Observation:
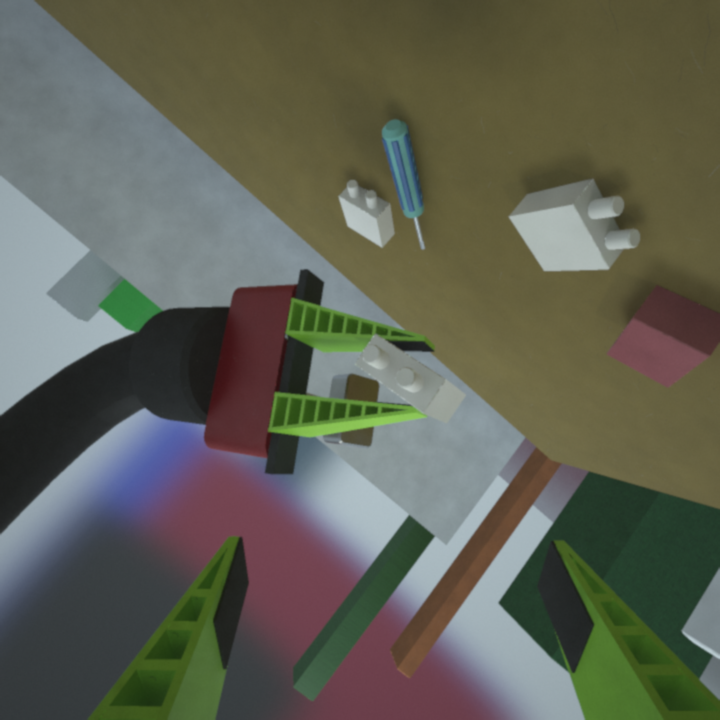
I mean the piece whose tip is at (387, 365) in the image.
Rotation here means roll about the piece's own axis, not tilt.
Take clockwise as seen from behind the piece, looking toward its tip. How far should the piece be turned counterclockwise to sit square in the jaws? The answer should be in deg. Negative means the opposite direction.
-29

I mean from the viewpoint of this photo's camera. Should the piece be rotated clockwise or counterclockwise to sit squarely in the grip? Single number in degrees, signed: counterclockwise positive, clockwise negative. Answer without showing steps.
29

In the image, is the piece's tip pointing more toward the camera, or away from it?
Toward
